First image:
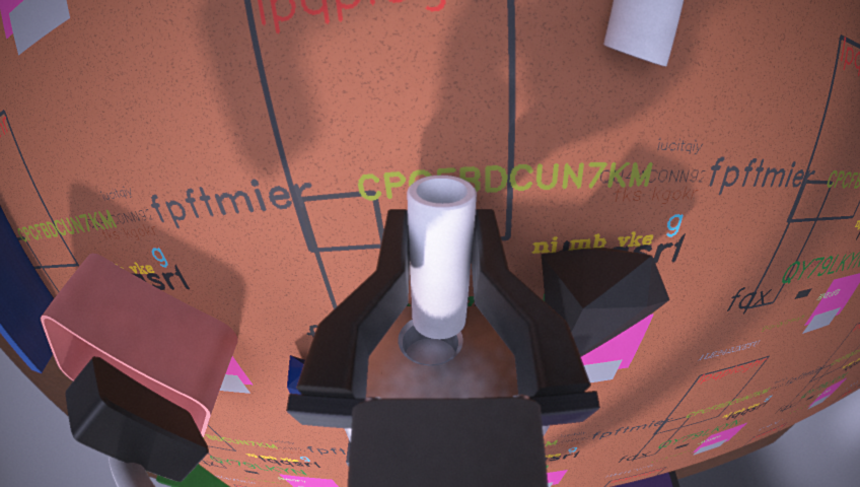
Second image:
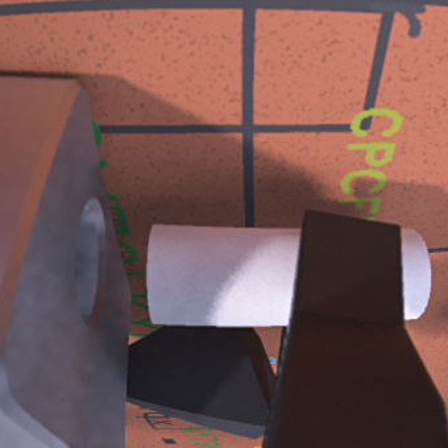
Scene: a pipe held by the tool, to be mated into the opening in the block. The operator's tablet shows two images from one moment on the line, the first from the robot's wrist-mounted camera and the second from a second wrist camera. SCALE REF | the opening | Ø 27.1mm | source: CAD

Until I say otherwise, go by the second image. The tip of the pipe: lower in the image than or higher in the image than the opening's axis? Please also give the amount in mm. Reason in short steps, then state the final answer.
Leading end at (153, 274), opening at (92, 263)
Gap along the axis ≈ 14.6 mm
Pushed straight in, it lands at (96, 270)
Its miss has a component of 6.8 px down in the image
Scale that way ≈ 4.18 px/mm
Offset = 6.8 / 4.18 = 1.6 mm
Answer: lower, 1.6 mm
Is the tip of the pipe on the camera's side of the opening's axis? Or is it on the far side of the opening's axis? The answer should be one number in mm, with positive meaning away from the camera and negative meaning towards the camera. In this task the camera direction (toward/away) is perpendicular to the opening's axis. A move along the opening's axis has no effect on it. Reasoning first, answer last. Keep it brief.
The second image: leading end at (153, 274), opening at (92, 263)
The first image: leading end at (439, 318), opening at (430, 339)
Let g be the gap along the axis, d the offset away from the second image's camera, and s the offset downward in the second image
s ≈ 1.6 mm
In the second image it looks 15.0 mm out along the axis: 0.97 g + 0.25 d = 15.0
In the first image it looks 3.9 mm across the axis (right is positive): 0.85 d + 0.52 s = 3.9
Solving: g = 14.5 mm, d = 3.6 mm
Answer: 3.6
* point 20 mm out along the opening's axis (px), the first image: (430, 311)
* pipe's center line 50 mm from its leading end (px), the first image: (441, 227)
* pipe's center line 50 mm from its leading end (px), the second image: (355, 276)
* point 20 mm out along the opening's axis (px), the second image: (174, 268)
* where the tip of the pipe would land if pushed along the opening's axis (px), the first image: (438, 338)
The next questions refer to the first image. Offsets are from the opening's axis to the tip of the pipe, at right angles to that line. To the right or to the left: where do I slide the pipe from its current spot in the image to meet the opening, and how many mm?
To the left, 3.9 mm
